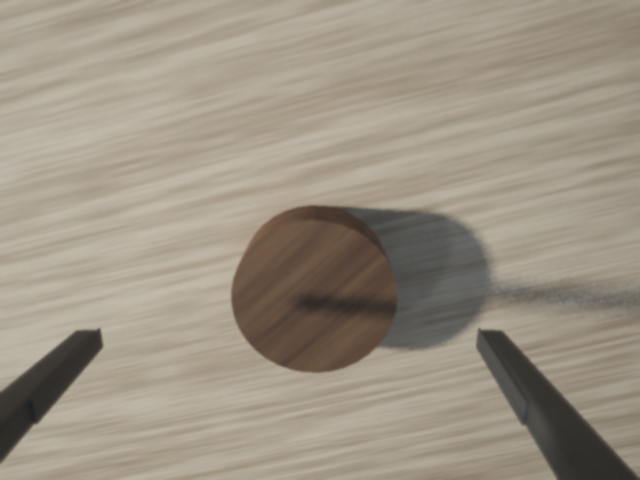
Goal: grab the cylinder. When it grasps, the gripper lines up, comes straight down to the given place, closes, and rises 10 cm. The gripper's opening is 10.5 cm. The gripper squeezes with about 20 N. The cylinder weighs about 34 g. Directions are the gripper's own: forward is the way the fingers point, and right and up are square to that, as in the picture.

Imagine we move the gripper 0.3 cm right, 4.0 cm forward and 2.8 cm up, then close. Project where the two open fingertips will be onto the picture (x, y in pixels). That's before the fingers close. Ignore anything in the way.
(152, 208) and (457, 207)

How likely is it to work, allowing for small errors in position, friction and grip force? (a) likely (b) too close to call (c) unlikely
c

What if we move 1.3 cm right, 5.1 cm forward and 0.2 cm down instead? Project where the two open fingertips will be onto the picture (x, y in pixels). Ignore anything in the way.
(195, 276) and (469, 276)

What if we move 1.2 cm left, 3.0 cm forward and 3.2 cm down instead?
(119, 375) and (409, 375)

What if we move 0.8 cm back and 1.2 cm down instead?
(95, 393) and (481, 393)

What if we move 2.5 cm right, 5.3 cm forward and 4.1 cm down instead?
(234, 362) and (489, 362)

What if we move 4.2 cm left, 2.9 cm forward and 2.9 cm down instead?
(34, 369) and (326, 370)
